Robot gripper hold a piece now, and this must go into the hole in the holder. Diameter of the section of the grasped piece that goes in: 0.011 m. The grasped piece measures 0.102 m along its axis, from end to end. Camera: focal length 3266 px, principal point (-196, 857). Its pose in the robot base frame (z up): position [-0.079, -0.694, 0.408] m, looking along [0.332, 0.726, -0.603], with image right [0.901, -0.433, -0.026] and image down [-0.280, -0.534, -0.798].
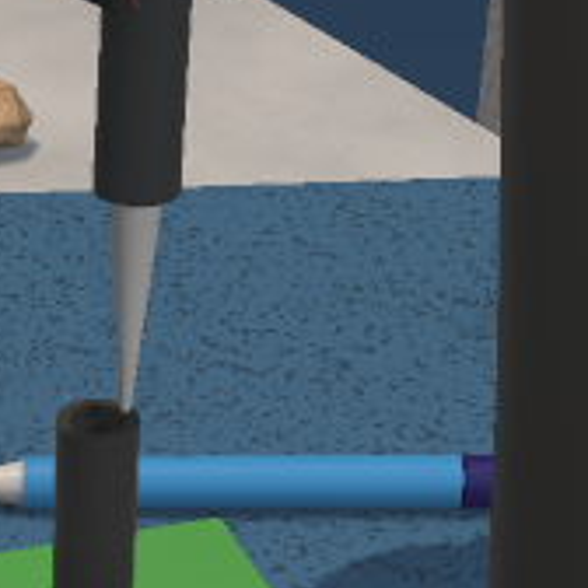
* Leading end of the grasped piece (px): (124, 409)
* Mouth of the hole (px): (98, 419)
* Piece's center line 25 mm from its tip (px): (131, 293)
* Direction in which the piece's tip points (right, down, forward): [-0.01, 0.91, 0.42]
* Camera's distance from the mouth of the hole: 69.6 cm
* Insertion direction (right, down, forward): [0.03, 0.80, 0.60]
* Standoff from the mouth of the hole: 1.9 mm
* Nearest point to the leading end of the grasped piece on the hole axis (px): (98, 411)
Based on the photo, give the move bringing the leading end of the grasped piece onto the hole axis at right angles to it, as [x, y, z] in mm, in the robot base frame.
[-5.2, 2.0, 0.0]
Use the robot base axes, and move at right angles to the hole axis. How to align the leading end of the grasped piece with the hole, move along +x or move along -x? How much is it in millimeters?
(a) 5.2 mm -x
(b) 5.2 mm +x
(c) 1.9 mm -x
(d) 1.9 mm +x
a
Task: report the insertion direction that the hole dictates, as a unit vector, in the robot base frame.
[0.00, 0.00, -1.00]
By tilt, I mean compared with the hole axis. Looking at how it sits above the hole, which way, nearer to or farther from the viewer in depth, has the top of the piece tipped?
Away from the viewer
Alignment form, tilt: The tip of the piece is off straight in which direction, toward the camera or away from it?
The tip is off straight by 13° toward the camera.
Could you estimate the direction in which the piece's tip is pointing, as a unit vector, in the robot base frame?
[-0.13, -0.18, -0.98]
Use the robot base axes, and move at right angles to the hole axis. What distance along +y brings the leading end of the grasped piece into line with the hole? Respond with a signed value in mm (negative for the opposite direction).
2.0
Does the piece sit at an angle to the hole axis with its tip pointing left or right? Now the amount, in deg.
1° left
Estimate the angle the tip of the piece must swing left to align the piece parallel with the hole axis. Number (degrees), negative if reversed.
-1
